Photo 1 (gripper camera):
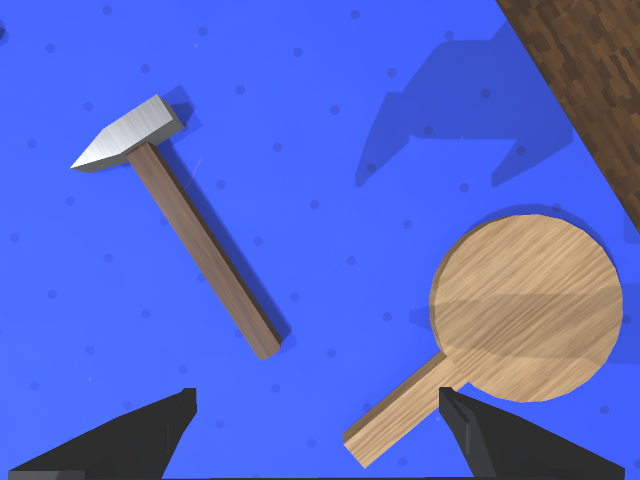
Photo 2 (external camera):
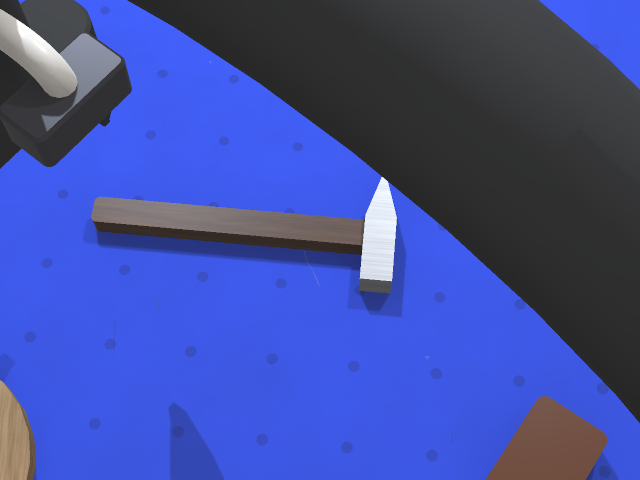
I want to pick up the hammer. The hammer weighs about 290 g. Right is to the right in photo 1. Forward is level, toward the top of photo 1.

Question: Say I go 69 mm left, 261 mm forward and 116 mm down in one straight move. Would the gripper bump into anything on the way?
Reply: No.
